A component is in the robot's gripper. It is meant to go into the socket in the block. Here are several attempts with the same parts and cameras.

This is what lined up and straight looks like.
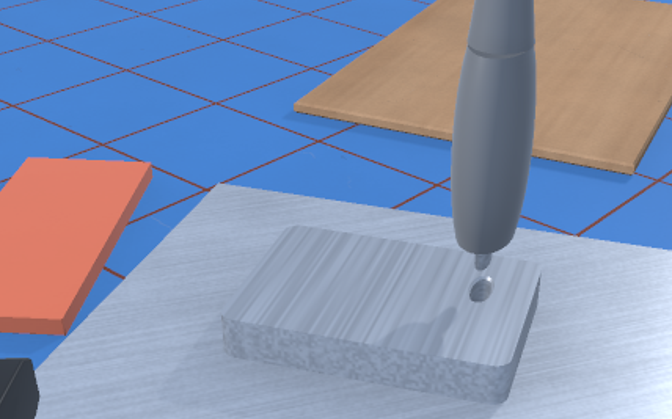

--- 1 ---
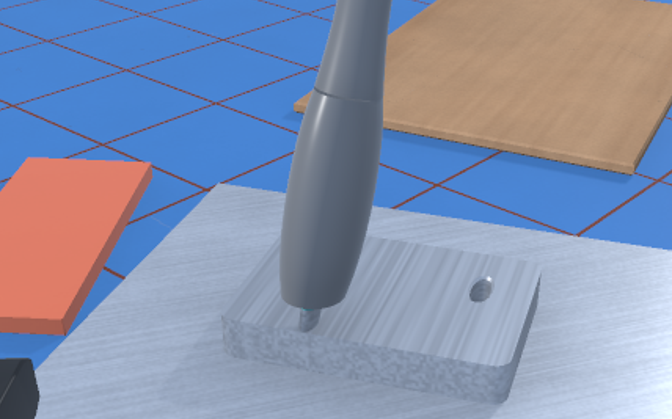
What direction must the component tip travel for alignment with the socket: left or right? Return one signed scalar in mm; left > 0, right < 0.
-27.9
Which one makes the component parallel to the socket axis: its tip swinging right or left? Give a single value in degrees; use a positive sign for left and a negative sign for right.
-9
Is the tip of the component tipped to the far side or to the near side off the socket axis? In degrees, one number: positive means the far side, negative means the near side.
-11
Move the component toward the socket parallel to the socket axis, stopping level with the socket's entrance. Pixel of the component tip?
(308, 329)
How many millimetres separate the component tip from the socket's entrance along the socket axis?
1.0 mm

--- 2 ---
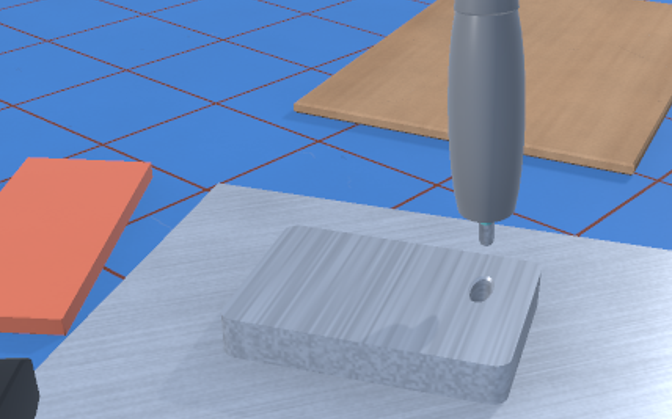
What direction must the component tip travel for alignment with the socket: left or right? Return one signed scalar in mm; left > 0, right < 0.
0.3
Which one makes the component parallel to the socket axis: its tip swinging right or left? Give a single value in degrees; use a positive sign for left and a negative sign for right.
4
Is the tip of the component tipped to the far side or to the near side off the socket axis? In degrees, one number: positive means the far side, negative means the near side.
-8
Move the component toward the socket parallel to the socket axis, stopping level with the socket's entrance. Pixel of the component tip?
(482, 283)
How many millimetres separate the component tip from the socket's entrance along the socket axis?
8.6 mm

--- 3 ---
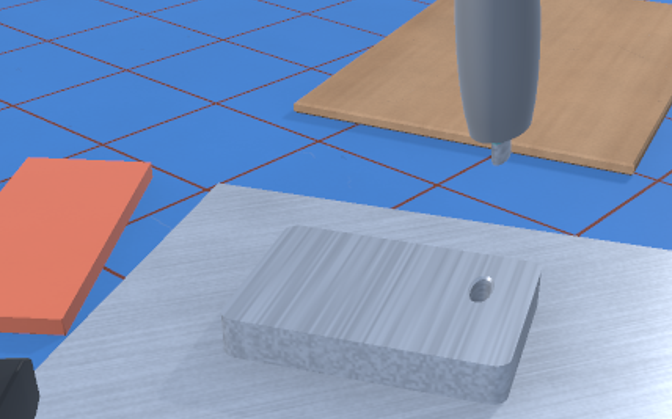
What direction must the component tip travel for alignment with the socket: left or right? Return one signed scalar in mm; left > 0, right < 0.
1.6
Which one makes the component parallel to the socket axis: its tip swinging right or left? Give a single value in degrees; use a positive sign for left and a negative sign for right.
6
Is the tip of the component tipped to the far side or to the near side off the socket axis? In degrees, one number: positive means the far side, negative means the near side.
-1
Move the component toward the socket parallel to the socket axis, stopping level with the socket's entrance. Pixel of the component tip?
(491, 268)
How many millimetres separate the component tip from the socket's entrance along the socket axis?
20.8 mm

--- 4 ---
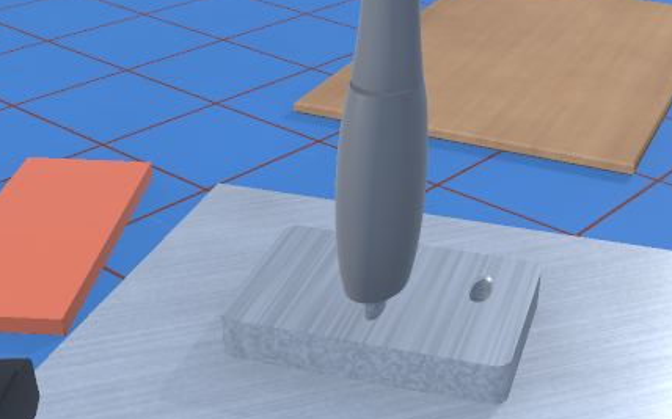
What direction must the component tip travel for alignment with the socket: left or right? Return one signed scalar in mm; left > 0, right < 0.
-16.9
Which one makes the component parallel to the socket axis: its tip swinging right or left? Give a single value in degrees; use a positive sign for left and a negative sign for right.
-2
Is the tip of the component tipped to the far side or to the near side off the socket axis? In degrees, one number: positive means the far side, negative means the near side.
-2
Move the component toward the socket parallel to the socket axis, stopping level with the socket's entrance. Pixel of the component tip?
(375, 331)
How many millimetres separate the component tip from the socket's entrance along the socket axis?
4.0 mm

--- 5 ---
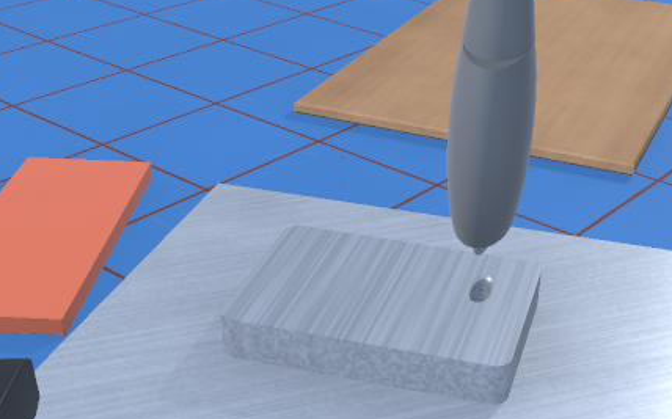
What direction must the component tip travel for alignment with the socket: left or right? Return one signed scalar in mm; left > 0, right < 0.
-0.5
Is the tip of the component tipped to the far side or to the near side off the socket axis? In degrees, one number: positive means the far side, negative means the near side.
13
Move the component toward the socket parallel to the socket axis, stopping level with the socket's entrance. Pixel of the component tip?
(477, 296)
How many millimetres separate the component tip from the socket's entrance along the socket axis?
10.5 mm

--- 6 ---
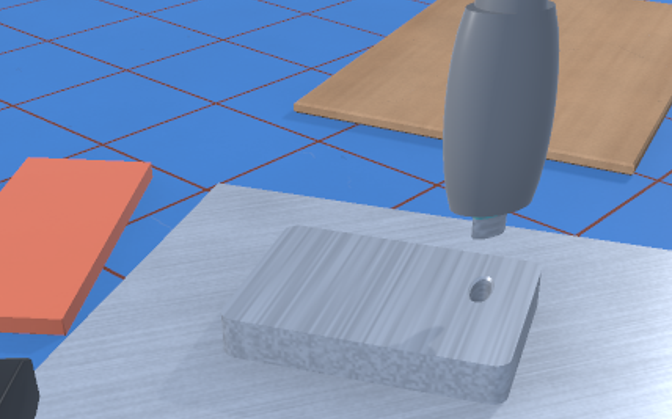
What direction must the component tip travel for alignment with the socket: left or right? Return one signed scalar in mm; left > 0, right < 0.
0.5
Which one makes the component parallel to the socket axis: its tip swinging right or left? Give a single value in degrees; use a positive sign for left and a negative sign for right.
-1
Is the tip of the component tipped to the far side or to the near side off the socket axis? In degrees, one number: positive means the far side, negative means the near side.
-4
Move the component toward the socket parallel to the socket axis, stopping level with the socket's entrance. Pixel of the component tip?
(484, 283)
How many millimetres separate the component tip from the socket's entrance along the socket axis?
9.5 mm

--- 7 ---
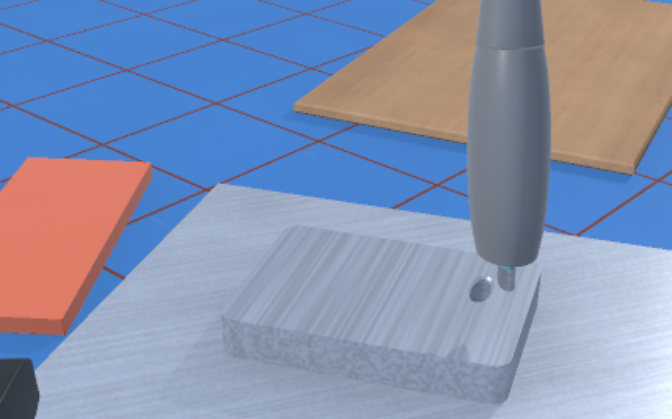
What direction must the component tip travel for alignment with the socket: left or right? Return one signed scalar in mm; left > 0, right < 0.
4.0
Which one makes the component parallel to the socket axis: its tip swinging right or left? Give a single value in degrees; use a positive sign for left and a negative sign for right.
4
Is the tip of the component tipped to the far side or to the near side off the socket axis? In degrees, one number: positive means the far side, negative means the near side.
-11
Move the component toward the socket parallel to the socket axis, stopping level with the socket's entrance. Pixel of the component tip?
(502, 320)
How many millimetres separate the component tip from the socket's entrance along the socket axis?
6.8 mm
